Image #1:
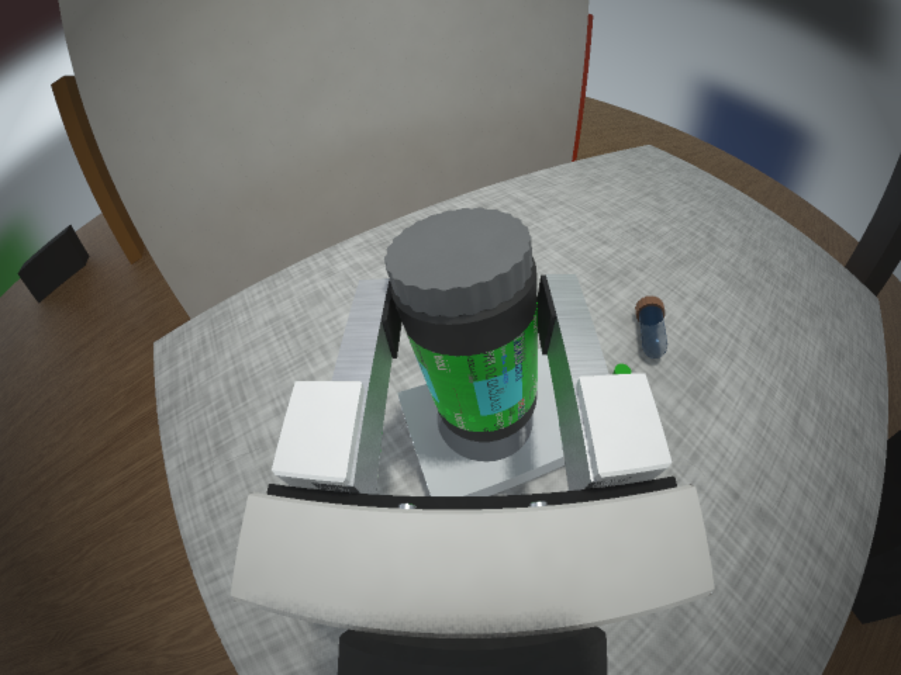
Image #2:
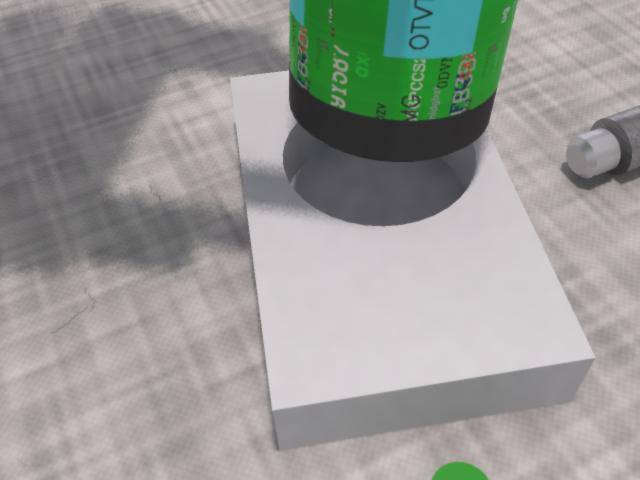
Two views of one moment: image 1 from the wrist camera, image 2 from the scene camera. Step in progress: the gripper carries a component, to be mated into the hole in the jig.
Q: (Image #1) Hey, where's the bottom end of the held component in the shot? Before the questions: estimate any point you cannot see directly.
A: (486, 398)
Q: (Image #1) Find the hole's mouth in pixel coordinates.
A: (485, 416)
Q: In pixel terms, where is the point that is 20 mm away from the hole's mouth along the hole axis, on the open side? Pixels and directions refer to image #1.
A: (487, 400)
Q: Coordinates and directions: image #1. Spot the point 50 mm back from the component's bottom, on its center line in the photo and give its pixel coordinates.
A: (476, 342)
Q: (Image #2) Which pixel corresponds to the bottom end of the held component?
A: (388, 107)
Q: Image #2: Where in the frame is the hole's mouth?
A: (378, 153)
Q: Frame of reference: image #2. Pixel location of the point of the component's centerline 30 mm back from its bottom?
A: (400, 8)
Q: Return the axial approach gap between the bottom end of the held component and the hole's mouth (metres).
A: 0.0186 m
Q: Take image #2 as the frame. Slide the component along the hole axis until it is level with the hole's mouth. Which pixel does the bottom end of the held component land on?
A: (385, 154)
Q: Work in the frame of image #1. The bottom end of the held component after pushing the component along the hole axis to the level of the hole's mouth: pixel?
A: (485, 413)
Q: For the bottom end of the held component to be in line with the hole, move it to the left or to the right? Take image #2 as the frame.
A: Left
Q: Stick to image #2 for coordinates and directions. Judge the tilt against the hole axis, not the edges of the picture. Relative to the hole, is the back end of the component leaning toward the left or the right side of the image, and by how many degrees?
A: Toward the right side, 3 degrees
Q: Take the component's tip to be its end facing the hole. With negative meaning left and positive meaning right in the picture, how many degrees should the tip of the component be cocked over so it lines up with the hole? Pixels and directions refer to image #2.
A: 3°
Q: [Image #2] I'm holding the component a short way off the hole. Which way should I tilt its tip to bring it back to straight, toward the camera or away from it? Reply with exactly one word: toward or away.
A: away
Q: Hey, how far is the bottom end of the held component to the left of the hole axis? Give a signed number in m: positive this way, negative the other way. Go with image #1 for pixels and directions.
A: 0.0003
